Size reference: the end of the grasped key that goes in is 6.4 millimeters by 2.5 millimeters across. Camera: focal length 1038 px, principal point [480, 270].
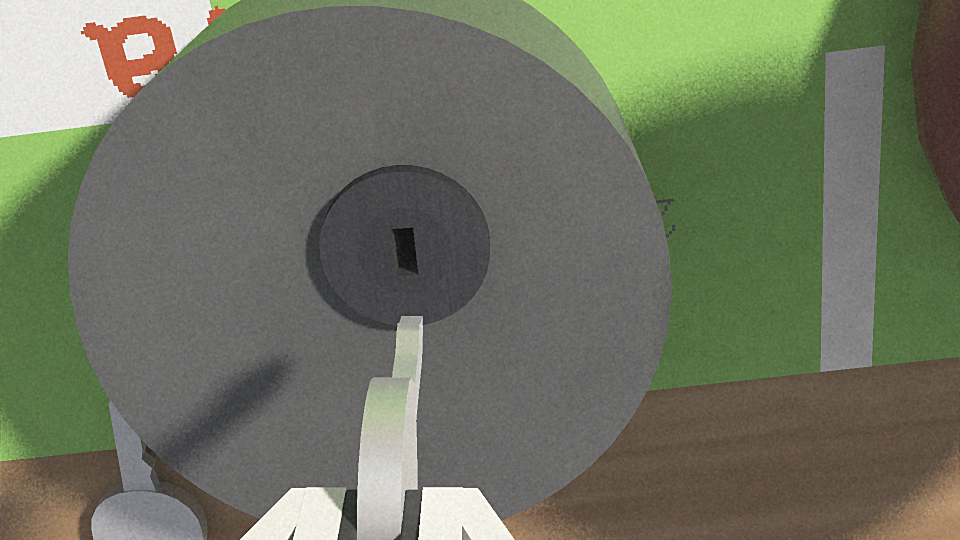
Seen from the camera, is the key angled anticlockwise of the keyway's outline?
No

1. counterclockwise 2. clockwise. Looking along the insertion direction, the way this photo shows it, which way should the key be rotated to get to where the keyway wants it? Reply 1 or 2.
1

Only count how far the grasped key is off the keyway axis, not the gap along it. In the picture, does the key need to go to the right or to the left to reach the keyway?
It needs to go to the left.

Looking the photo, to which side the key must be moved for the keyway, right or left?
Left

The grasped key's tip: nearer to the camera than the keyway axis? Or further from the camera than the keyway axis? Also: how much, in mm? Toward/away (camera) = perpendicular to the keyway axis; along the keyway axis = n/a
further, 1 mm

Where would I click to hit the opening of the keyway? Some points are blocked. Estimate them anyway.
[404, 251]

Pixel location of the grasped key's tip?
[412, 323]

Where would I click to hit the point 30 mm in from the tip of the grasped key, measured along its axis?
[393, 481]

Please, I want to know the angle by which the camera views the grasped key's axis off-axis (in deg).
29°

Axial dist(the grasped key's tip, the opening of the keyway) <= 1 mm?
no

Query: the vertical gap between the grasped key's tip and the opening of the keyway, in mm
17 mm

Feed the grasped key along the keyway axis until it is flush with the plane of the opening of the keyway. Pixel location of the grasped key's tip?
[419, 261]

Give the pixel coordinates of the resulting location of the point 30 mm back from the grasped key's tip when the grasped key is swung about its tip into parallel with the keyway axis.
[393, 481]
